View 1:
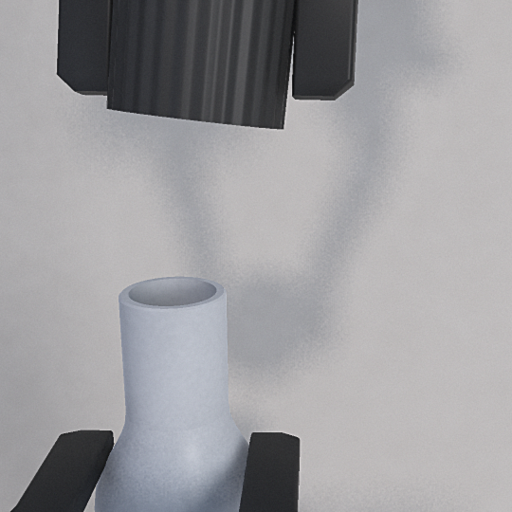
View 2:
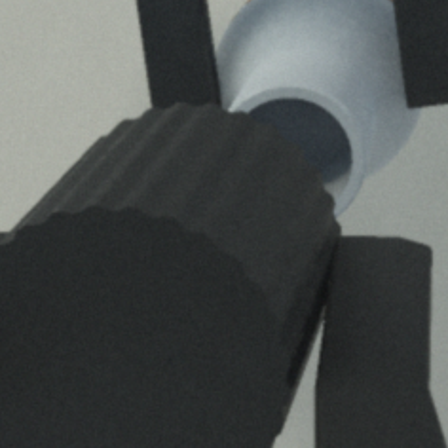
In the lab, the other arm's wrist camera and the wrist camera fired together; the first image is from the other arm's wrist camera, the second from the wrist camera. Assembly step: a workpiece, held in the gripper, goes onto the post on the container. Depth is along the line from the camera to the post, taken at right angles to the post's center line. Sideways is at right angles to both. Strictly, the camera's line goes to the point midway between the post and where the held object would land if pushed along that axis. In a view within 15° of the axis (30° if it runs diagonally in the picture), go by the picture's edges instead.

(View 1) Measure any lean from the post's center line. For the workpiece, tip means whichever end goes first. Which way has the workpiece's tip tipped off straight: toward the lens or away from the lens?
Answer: Toward the lens, by 3°.
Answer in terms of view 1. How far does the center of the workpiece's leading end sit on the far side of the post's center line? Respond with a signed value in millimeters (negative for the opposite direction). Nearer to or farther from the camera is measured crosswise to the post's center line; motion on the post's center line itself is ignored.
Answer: -1.8
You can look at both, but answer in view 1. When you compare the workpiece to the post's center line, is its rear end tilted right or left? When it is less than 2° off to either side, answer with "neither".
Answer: right
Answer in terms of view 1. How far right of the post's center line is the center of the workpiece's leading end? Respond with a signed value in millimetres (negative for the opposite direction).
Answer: 4.0
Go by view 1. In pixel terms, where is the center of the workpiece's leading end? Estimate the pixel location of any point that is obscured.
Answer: (197, 119)
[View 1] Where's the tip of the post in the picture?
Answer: (173, 291)
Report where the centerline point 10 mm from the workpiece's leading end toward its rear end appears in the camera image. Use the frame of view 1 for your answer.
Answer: (203, 39)
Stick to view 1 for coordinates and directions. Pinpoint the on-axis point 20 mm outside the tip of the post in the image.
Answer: (166, 148)
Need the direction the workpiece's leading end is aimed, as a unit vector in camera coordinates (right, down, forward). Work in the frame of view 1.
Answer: [-0.12, 0.97, 0.19]
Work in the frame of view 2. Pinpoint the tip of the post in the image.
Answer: (289, 159)
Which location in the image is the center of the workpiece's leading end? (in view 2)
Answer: (201, 238)
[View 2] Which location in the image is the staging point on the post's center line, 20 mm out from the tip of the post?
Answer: (262, 227)
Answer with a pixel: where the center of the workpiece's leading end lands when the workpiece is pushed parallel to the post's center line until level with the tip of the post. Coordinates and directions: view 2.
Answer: (243, 154)
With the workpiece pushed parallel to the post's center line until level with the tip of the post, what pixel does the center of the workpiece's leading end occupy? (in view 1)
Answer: (202, 294)
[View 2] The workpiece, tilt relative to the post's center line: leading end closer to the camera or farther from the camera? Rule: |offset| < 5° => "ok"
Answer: closer
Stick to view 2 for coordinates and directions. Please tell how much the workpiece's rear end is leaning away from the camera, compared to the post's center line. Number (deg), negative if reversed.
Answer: 7
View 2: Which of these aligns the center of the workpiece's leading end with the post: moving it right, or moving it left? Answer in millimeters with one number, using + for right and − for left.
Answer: 4.2
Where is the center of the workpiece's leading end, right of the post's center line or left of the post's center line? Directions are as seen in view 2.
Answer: left
